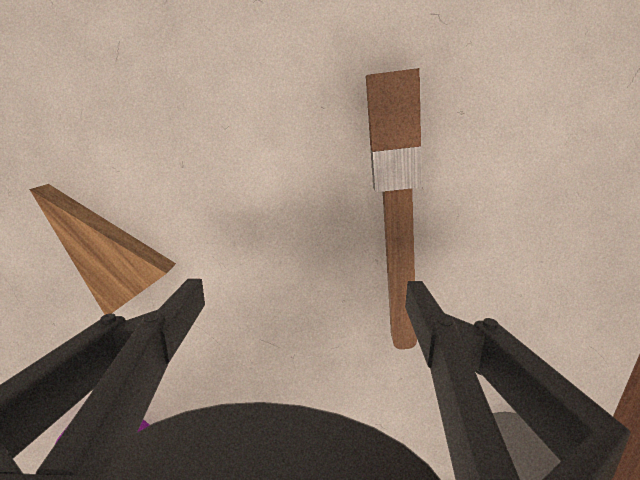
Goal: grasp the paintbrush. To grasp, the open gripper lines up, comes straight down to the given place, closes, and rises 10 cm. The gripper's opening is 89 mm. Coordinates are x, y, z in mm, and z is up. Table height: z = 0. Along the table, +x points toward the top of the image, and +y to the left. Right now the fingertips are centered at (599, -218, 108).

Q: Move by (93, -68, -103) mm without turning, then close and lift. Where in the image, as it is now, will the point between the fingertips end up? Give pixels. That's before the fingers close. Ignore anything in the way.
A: (423, 76)

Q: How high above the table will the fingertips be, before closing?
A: 5 mm

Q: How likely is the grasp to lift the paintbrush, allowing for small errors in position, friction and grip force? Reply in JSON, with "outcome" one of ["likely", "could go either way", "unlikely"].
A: {"outcome": "likely"}

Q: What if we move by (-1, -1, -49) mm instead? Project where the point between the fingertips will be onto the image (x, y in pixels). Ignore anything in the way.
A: (312, 252)

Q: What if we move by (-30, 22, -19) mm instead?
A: (265, 325)

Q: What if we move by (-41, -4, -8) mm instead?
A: (314, 358)

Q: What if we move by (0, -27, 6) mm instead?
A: (368, 300)

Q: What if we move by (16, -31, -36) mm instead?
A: (368, 232)

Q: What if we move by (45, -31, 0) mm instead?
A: (380, 193)

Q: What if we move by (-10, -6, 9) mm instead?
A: (317, 324)

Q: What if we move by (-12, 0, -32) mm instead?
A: (307, 283)
